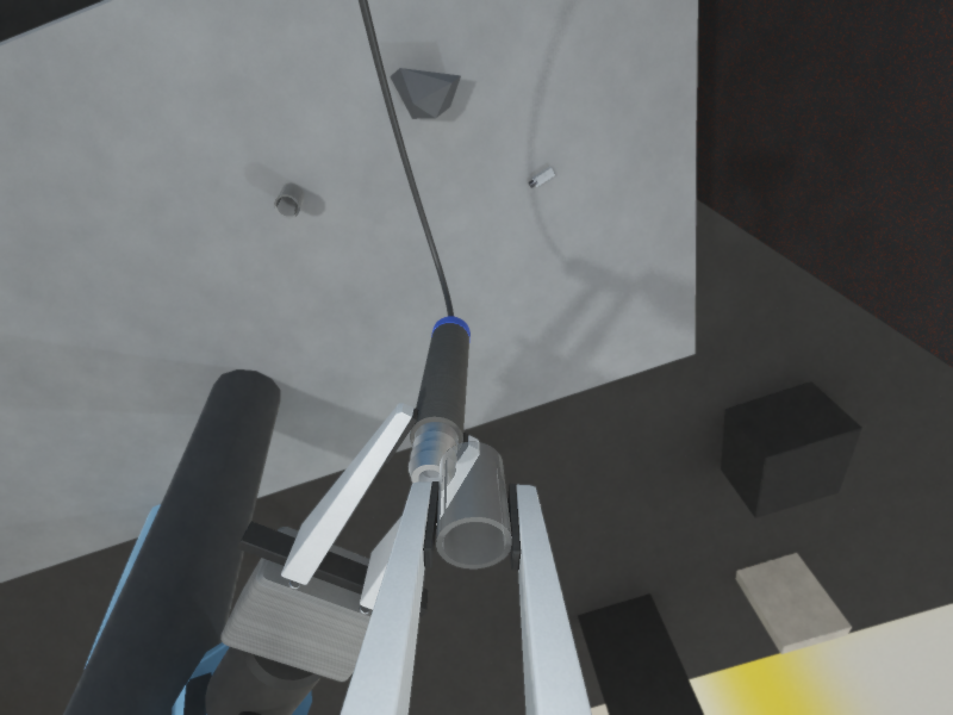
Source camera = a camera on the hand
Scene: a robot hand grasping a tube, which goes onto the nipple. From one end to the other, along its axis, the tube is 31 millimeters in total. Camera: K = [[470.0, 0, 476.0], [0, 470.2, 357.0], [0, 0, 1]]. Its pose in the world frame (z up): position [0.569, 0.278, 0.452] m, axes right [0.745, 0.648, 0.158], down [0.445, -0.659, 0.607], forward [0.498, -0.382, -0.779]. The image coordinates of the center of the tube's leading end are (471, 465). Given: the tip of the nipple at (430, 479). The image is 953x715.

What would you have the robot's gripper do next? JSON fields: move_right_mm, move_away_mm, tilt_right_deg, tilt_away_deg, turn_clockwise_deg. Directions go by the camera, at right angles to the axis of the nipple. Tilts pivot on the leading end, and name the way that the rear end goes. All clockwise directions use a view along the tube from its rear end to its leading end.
{"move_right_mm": -13.3, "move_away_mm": 10.5, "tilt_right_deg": -3, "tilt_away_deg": 0, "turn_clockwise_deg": 0}
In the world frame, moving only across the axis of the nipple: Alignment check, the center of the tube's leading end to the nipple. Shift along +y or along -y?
-y
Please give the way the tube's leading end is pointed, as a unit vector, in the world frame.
[0.19, -0.03, -0.98]
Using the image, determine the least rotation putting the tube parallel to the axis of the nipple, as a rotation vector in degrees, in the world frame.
[2, -2, 0]
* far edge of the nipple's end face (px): (429, 492)
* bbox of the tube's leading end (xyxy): [439, 441, 502, 488]
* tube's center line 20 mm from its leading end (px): (473, 512)
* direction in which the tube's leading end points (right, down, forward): [-0.04, -0.49, 0.87]
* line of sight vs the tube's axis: 42.4°
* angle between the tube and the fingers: 3.4°
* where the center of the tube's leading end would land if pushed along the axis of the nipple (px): (471, 459)
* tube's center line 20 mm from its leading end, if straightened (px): (469, 512)
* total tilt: 3.1°
